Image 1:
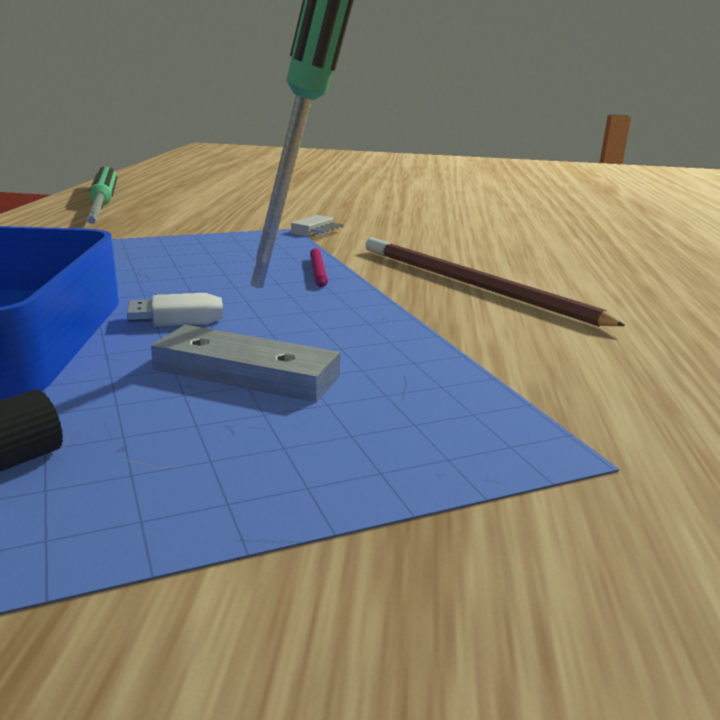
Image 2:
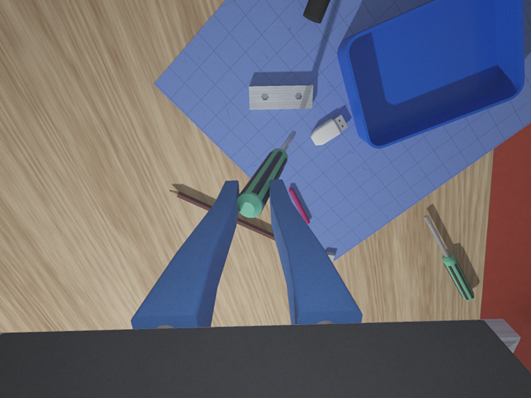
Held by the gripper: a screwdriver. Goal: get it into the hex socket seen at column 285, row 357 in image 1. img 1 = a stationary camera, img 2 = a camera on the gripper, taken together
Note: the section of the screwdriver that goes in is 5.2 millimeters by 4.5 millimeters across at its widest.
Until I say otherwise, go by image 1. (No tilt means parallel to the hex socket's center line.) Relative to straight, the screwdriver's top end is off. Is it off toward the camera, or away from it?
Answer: toward
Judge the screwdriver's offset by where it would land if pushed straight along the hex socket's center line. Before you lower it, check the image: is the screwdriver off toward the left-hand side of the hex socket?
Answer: Yes
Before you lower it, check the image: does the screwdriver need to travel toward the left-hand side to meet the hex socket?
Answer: No
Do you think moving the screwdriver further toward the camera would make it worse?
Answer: No
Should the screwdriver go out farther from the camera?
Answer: No
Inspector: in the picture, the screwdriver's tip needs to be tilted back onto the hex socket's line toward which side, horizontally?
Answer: Right
